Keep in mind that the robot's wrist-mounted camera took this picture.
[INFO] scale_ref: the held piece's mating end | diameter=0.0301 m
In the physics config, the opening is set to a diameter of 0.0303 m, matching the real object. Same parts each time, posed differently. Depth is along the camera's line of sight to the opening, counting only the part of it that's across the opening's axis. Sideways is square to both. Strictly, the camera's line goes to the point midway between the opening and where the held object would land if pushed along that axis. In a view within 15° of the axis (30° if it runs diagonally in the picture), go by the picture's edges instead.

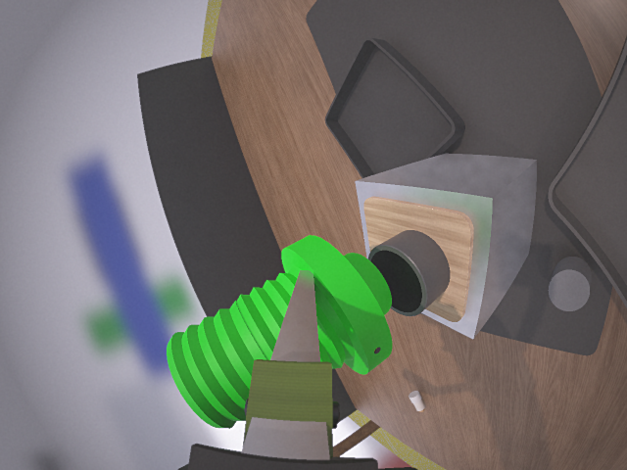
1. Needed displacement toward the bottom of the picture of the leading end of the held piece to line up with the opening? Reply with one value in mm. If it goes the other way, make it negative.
+6.1
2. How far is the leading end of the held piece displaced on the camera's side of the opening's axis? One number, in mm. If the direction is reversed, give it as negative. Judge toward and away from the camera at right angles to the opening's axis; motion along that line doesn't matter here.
-2.5
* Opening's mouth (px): (394, 282)

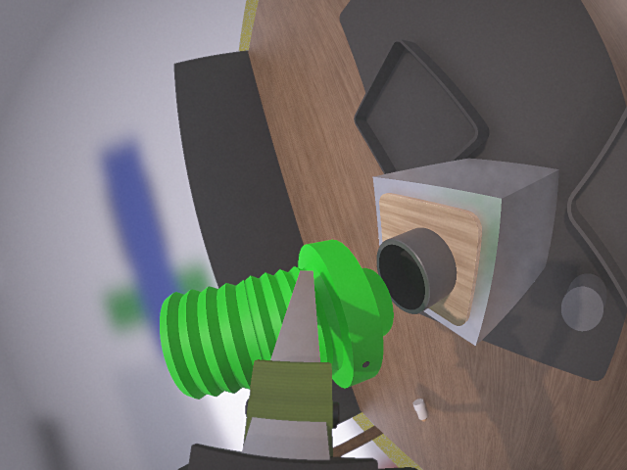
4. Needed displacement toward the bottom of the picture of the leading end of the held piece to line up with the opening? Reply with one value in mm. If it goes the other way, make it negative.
-4.1
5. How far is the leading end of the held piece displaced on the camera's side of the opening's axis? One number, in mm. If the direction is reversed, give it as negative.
-5.2
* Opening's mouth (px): (400, 278)

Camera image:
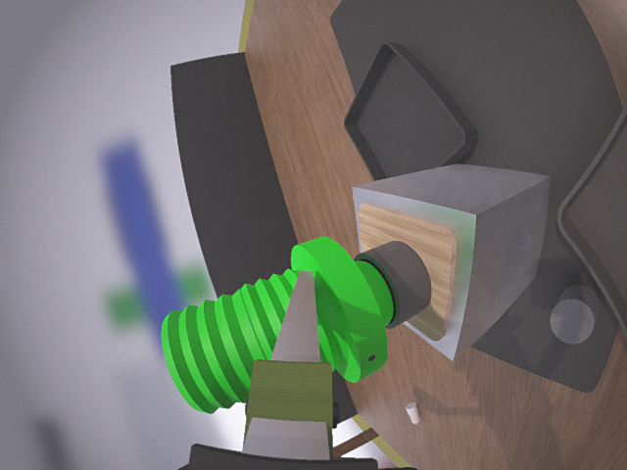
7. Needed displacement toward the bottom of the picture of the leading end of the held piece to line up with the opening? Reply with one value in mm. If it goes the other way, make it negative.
0.0
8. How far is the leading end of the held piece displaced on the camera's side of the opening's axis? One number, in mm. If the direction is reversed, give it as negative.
0.0
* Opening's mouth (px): (373, 292)

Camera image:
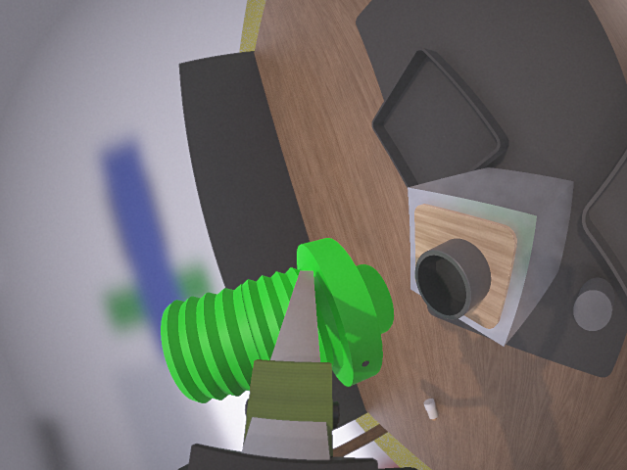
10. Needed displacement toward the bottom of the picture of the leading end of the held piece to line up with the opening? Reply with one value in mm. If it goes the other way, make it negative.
+9.7
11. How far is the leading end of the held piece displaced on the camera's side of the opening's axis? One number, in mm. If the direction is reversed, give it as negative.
-3.9
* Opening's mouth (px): (440, 286)

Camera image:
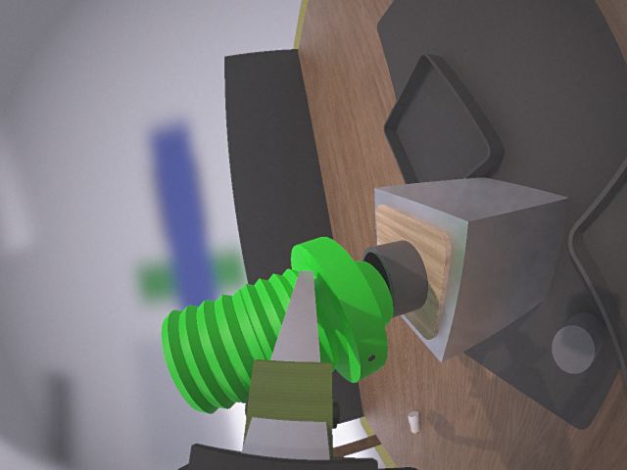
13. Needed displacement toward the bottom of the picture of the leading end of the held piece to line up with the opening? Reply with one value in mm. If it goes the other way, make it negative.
-3.5
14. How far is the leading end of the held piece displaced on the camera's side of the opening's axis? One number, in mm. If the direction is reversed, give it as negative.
+9.1
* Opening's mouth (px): (375, 283)
